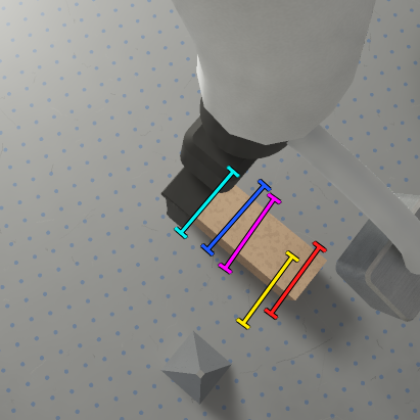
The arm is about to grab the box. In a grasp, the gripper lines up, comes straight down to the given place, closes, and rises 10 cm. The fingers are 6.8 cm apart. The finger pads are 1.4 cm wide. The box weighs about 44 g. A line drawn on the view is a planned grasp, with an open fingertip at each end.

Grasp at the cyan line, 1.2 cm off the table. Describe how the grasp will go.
It's held firmly, and lifts cleanly.
